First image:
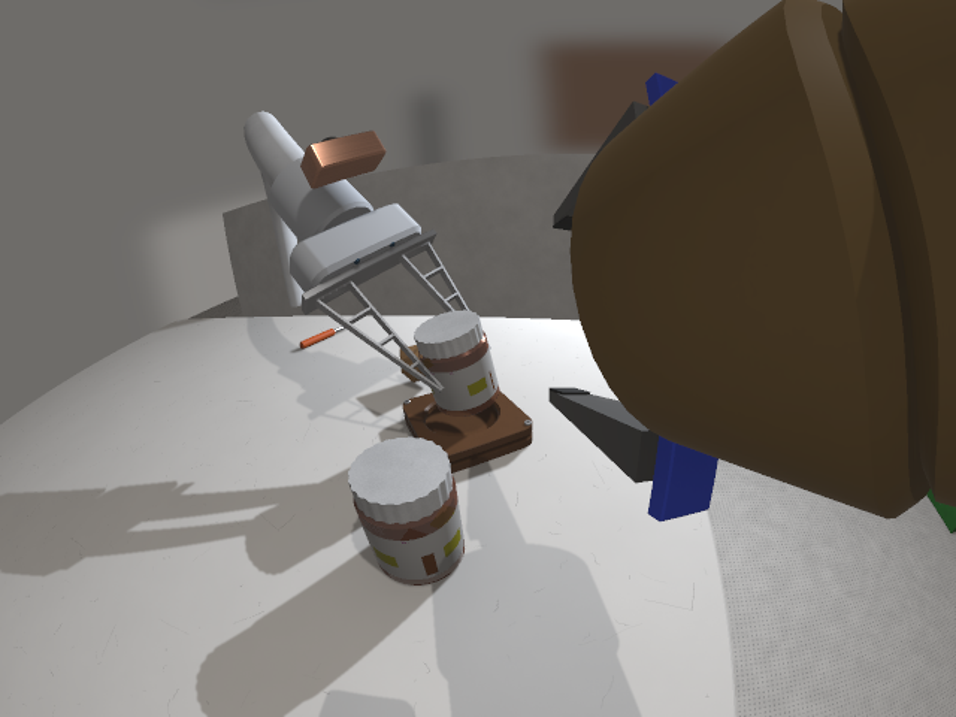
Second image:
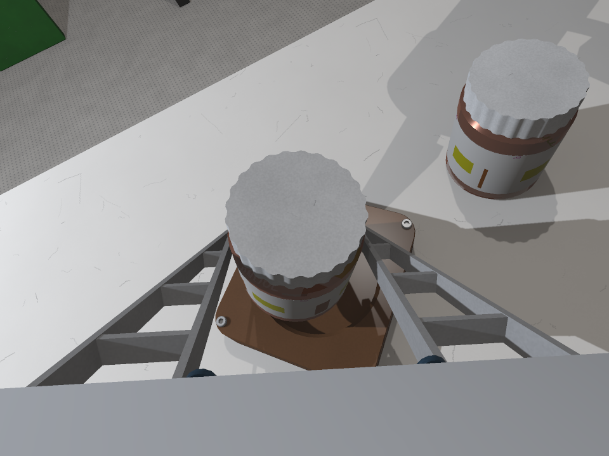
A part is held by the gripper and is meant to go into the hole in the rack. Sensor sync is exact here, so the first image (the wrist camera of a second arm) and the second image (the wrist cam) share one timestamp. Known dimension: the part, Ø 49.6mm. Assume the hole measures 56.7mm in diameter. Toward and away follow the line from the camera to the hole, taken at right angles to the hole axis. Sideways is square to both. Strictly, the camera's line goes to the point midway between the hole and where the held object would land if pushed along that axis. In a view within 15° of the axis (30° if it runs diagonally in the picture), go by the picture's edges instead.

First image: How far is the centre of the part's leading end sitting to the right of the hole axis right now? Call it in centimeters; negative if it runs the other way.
+0.7
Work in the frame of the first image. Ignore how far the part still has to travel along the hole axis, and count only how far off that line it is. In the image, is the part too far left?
No
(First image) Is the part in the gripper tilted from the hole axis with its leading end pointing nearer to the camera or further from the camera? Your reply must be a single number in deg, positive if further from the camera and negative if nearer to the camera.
+6
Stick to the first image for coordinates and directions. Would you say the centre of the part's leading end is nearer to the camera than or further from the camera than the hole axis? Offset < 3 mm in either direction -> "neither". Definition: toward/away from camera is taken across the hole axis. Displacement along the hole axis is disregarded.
Further
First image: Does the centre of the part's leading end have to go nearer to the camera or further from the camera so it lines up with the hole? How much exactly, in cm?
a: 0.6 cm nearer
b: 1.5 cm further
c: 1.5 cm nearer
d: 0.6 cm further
a
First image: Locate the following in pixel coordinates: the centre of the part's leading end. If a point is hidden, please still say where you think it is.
(468, 397)
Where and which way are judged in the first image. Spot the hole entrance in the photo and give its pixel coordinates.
(461, 412)
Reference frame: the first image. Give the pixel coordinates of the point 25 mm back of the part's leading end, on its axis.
(460, 370)
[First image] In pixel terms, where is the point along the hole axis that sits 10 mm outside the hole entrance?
(459, 401)
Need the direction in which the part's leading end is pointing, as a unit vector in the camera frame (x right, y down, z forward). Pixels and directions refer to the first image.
[0.23, 0.83, 0.50]
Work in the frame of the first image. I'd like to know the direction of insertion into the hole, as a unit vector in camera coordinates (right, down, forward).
[0.07, 0.91, 0.41]
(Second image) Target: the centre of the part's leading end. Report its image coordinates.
(295, 269)
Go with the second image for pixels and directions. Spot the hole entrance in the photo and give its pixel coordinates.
(318, 274)
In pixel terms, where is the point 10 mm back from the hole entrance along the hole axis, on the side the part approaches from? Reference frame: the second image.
(315, 267)
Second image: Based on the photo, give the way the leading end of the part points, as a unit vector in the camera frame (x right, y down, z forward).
[-0.02, 0.41, 0.91]
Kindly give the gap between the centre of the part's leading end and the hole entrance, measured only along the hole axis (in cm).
0.9
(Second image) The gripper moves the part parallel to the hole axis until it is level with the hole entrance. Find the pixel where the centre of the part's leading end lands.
(299, 276)
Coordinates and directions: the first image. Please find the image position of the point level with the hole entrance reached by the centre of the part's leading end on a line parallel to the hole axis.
(469, 407)
